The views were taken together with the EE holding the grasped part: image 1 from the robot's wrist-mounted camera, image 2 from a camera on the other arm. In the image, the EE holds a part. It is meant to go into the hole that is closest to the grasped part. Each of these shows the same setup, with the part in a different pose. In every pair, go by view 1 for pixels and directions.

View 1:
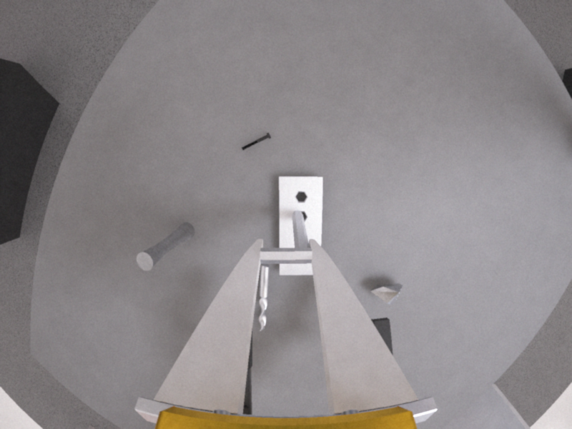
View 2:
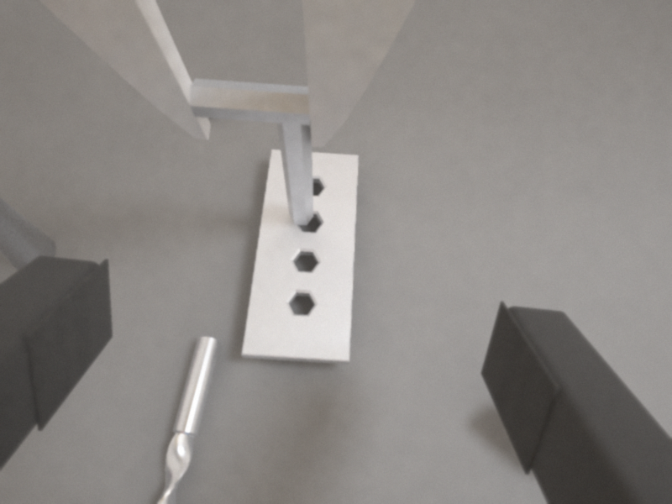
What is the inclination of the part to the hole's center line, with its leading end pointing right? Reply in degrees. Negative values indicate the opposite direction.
0
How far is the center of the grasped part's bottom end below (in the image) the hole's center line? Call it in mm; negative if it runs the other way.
-2.0
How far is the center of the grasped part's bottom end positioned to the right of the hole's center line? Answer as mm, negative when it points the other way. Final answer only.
-3.3
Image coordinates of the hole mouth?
(301, 216)
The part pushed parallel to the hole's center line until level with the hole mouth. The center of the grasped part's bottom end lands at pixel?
(297, 214)

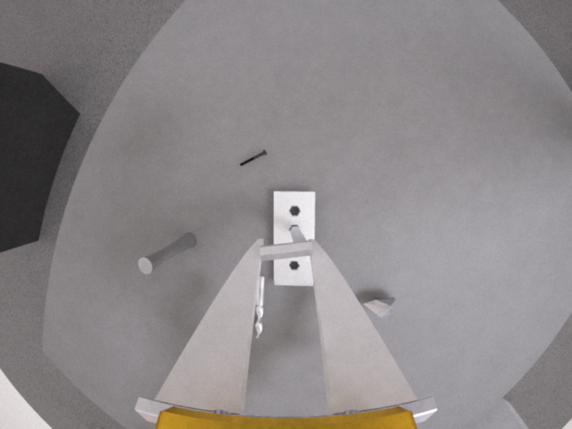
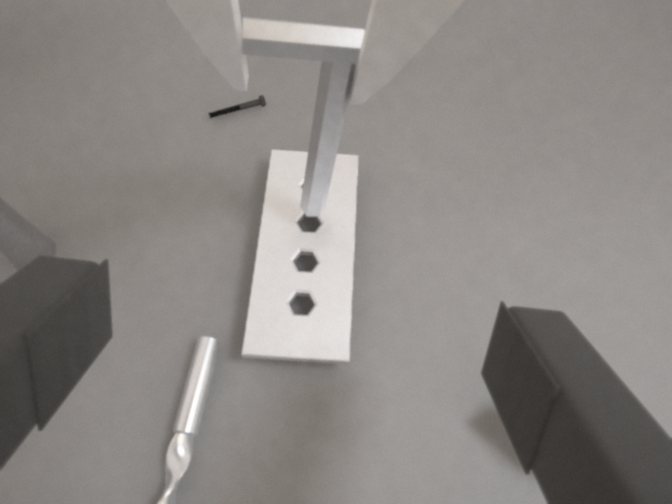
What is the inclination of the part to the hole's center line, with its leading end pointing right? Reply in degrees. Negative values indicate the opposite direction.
-6
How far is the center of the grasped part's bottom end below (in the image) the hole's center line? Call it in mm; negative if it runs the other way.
-0.9
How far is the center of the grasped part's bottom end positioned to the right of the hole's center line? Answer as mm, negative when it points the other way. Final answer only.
1.2
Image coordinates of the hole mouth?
(294, 229)
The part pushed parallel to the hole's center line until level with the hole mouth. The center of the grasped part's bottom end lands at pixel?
(295, 229)

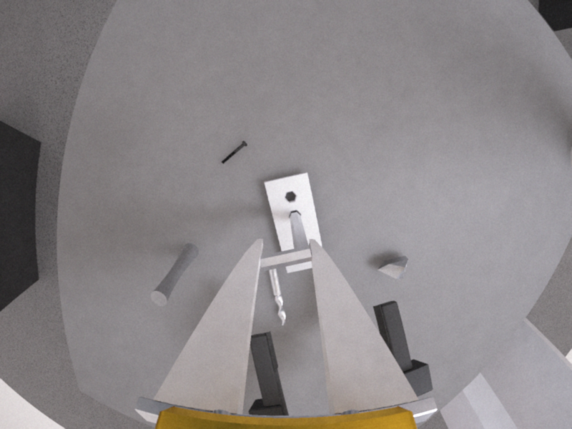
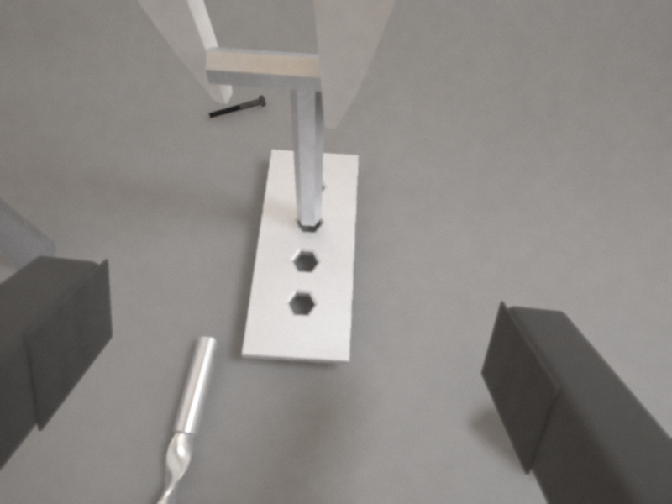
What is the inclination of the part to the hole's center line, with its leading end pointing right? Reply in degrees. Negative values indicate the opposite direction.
0
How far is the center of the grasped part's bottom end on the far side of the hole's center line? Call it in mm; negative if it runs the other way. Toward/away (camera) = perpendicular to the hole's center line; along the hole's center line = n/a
0.0
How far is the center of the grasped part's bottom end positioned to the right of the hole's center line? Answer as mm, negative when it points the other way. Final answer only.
0.0
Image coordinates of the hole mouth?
(294, 215)
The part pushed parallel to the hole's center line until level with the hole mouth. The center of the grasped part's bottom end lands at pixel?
(294, 215)

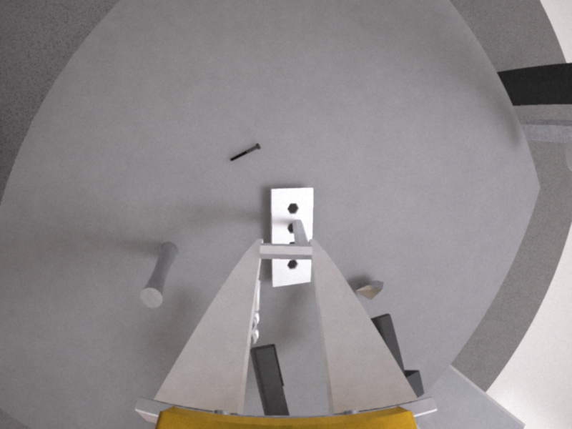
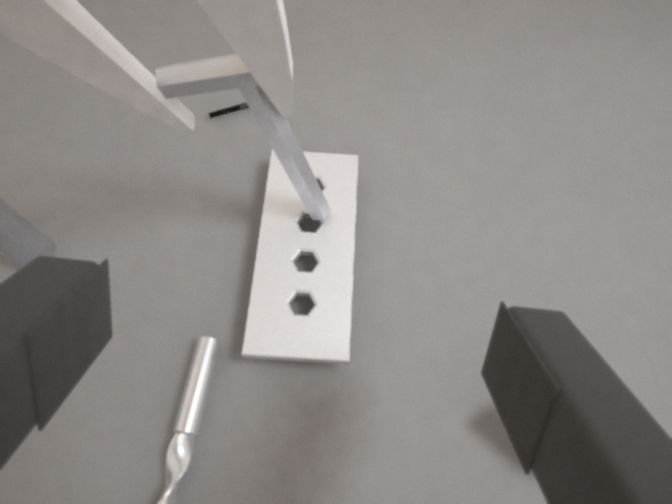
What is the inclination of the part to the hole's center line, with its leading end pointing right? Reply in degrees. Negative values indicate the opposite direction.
17
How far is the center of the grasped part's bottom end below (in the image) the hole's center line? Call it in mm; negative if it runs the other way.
-4.0
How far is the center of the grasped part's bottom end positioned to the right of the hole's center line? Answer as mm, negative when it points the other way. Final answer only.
3.9
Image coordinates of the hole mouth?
(293, 228)
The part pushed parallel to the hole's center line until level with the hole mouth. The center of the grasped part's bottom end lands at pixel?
(297, 223)
